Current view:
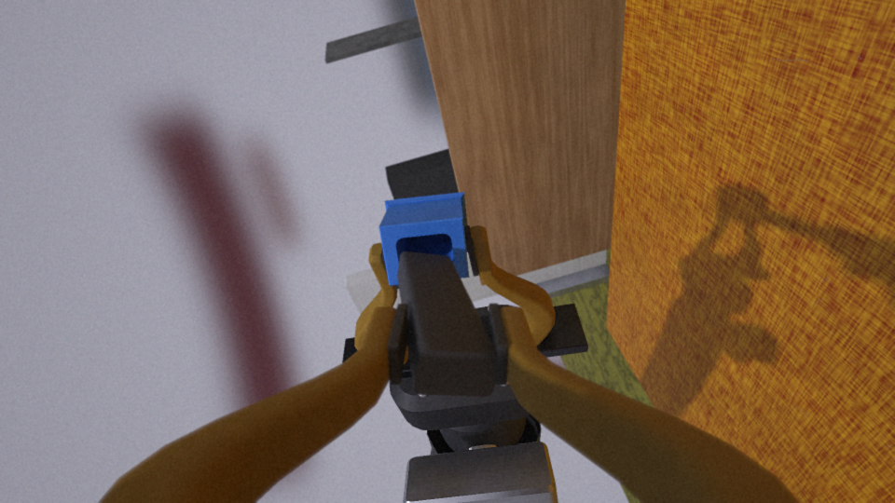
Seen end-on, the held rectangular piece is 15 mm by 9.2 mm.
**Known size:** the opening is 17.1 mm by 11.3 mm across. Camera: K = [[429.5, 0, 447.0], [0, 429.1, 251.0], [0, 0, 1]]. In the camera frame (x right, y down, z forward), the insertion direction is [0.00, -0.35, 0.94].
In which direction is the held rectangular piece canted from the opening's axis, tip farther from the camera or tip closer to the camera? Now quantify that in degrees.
farther, 2°
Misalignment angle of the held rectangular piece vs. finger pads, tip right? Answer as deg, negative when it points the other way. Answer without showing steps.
-10
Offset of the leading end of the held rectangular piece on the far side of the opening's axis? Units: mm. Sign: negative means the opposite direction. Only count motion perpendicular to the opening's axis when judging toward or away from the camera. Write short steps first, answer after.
Tip at (424, 268), opening at (425, 253)
Gap along the axis ≈ 7.8 mm
Pushed straight in, it lands at (425, 258)
Its miss has a component of 5.4 px farther from the camera
Scale that way ≈ 3.03 px/mm
Offset = 5.4 / 3.03 = 1.8 mm
=> 1.8
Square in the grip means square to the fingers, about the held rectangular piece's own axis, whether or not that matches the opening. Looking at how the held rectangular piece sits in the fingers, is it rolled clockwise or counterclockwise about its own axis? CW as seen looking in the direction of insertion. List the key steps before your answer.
Across its tip, its midline runs from (398, 266) to (449, 270)
Square in the fingers, that would run from (398, 270) to (449, 266)
So it's rolled about 10° clockwise
=> clockwise
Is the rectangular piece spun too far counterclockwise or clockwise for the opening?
Clockwise
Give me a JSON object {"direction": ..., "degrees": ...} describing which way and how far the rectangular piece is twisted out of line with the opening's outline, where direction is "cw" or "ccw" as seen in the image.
{"direction": "cw", "degrees": 16}
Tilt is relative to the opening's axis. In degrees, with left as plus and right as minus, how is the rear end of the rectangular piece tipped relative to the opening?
-9°
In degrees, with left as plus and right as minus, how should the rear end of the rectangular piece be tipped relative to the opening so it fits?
+9°
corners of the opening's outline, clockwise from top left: (394, 238), (450, 232), (454, 267), (400, 272)
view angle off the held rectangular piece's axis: 23°
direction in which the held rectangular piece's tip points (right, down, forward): [-0.17, -0.33, 0.93]
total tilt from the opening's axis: 9°
